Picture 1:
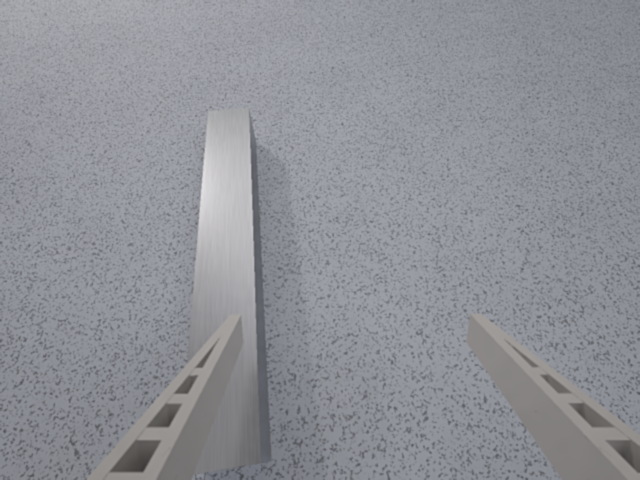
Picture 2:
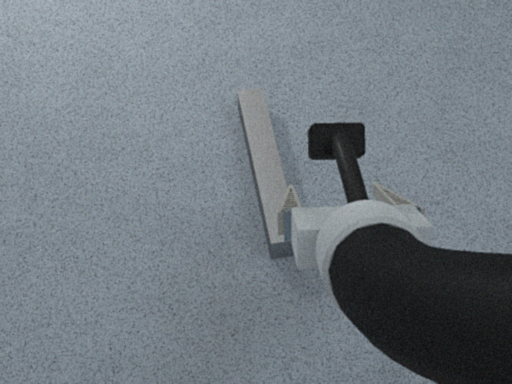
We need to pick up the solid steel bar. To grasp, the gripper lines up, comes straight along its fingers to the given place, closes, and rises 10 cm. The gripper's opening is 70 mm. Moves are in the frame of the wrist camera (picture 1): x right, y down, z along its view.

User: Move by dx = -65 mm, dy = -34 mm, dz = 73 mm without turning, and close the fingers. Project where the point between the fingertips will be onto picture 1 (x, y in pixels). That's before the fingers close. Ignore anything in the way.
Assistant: (219, 227)

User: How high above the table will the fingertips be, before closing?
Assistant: 11 mm

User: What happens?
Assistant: It's held firmly, and lifts cleanly.

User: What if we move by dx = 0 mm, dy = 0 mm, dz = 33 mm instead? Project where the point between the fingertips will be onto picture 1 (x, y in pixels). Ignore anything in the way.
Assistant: (346, 306)

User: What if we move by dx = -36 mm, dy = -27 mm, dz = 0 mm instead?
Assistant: (239, 240)

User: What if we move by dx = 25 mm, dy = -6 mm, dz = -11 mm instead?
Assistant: (451, 318)

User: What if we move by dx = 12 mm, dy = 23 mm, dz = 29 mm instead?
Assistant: (375, 364)

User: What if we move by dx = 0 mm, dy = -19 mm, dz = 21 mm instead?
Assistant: (348, 263)

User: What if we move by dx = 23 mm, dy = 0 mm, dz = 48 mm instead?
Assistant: (392, 299)

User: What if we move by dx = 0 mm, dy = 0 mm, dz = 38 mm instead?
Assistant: (345, 304)
